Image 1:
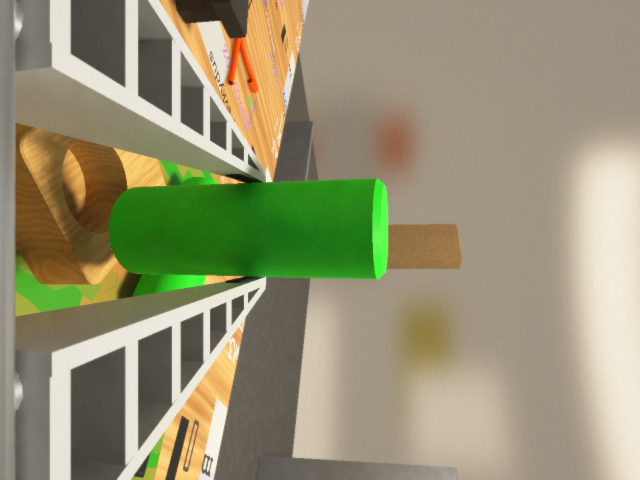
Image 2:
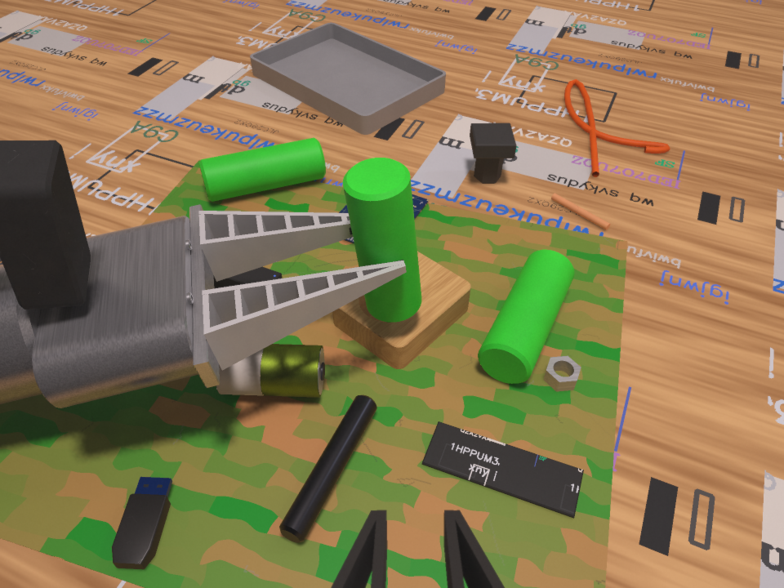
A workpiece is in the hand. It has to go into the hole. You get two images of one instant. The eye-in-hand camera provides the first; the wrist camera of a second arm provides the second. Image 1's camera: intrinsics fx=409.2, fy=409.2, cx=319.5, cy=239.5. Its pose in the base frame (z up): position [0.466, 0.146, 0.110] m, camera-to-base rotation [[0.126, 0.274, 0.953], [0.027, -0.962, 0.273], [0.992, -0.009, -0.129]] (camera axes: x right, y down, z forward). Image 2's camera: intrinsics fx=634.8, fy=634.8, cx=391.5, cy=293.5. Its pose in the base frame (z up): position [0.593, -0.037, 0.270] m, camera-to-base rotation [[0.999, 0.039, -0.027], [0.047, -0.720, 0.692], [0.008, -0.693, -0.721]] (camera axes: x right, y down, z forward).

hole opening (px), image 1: (98, 184)
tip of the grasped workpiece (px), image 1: (135, 230)
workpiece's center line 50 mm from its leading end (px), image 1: (279, 229)
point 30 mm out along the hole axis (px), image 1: (183, 182)
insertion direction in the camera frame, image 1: [-0.99, 0.01, 0.13]
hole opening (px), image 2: (388, 299)
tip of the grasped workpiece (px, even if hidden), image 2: (394, 303)
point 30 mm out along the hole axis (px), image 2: (389, 259)
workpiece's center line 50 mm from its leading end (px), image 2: (383, 230)
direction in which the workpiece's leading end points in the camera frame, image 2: [0.10, 0.66, 0.74]
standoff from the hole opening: 13.8 mm
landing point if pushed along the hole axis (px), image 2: (394, 320)
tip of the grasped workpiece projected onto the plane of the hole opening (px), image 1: (97, 231)
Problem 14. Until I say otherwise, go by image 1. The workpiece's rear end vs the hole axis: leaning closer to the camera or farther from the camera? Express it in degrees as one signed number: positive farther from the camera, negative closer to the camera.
-6
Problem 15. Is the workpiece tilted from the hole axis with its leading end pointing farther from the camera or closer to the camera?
farther
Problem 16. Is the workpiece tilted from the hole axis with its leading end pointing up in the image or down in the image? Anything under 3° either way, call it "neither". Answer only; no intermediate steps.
neither
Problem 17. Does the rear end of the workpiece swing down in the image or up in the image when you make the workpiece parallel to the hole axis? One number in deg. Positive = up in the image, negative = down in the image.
0
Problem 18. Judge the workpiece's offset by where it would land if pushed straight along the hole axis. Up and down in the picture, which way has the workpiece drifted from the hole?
Down
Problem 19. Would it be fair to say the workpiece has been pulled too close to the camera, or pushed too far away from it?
pulled
